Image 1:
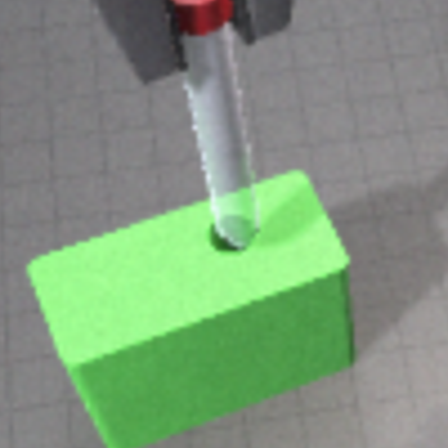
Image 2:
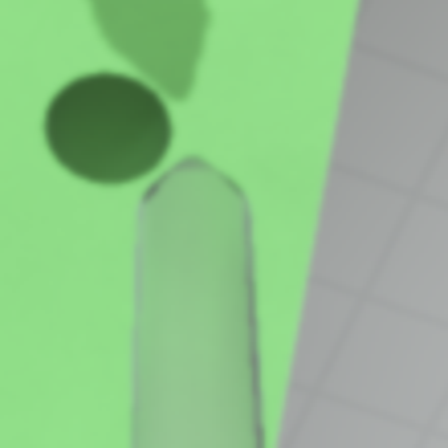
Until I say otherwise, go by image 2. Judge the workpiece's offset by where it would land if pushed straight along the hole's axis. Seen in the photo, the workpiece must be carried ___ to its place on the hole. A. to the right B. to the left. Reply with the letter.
B

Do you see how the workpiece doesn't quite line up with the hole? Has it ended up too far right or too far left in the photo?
It's ended up too far right.

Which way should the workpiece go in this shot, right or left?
It should go left.

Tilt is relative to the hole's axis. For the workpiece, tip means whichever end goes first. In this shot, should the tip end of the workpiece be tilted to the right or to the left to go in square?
It should be tilted to the right.
